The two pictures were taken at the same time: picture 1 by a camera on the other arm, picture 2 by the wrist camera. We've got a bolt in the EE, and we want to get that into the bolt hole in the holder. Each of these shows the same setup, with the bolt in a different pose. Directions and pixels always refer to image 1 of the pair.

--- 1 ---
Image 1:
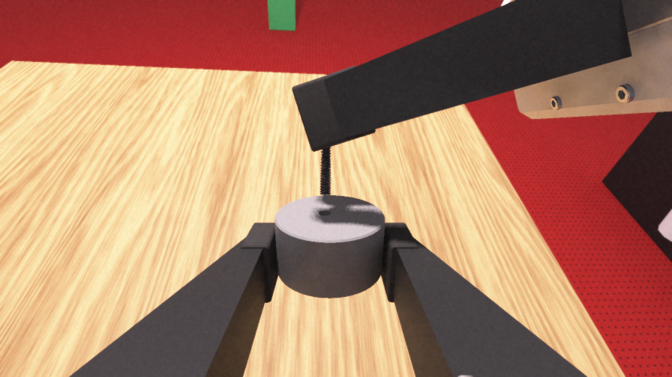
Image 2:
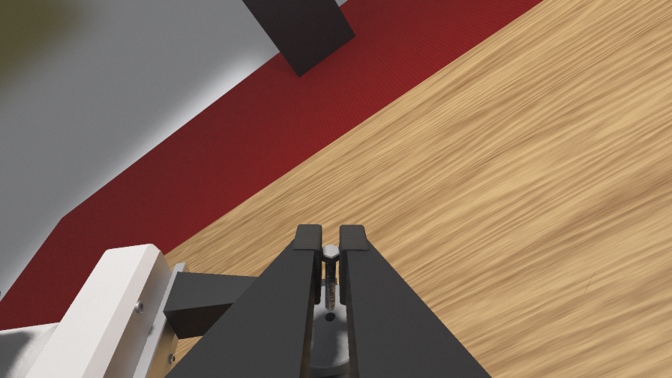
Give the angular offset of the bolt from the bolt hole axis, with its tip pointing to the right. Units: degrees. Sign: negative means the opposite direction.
-1.1

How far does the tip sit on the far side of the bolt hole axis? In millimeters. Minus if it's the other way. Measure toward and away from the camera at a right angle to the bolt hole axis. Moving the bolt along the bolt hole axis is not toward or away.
1

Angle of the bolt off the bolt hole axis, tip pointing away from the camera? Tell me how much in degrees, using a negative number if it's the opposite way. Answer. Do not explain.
-10.4

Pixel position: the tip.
(325, 194)

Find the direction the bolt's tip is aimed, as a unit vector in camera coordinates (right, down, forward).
[-0.02, 0.99, 0.17]

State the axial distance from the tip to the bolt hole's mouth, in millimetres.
7 mm

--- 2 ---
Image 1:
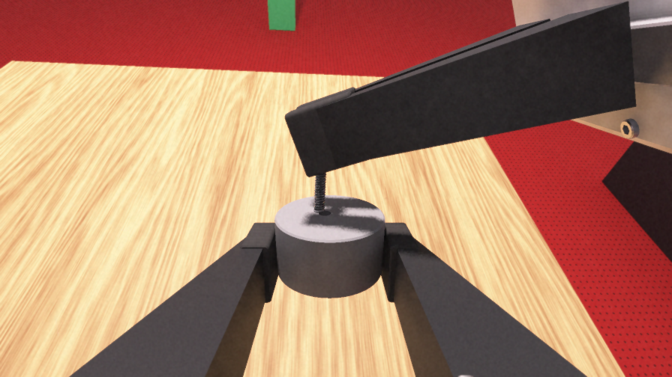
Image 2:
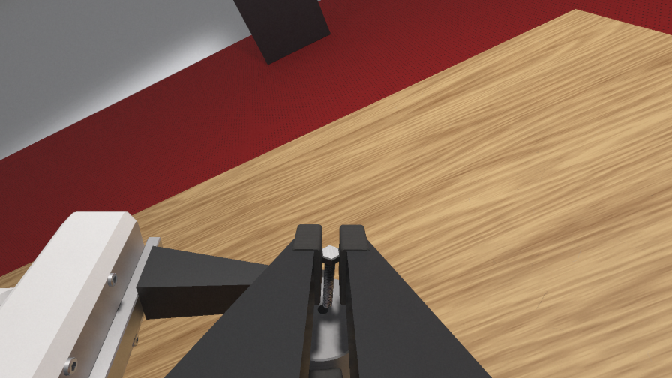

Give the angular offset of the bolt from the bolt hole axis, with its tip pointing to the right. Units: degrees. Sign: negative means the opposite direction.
-2.9

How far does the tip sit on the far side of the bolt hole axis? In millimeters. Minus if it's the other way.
2

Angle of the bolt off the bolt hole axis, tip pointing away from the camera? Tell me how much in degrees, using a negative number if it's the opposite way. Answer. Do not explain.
-1.2

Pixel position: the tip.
(319, 210)

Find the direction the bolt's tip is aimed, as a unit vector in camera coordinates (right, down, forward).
[-0.06, 0.94, 0.32]

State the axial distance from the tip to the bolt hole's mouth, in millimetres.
0 mm
